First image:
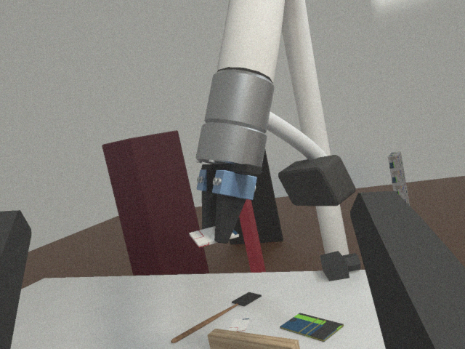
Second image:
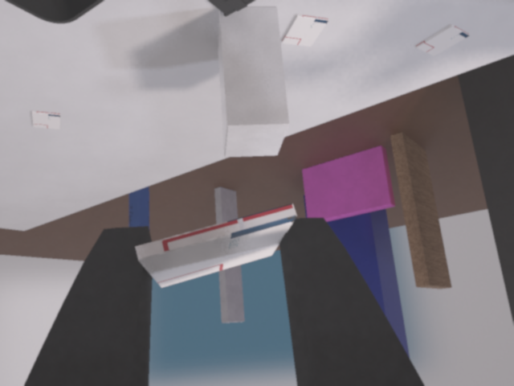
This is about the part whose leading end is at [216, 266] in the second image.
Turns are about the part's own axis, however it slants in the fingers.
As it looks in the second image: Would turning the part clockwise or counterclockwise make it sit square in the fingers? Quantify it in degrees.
clockwise, 13°
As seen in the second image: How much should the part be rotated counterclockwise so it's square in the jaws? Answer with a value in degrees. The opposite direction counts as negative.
-13
